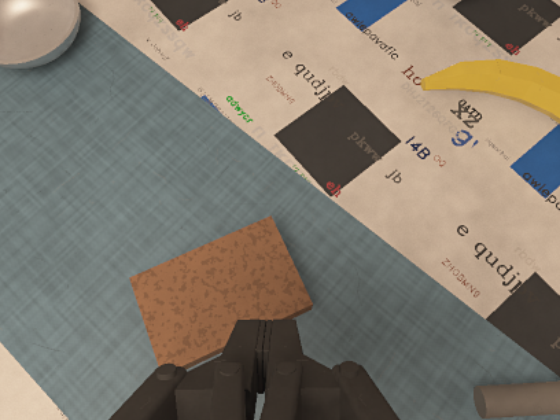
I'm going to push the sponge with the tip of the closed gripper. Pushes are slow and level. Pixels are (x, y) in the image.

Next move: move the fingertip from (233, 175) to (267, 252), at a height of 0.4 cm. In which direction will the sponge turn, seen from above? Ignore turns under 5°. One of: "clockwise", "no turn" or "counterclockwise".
clockwise
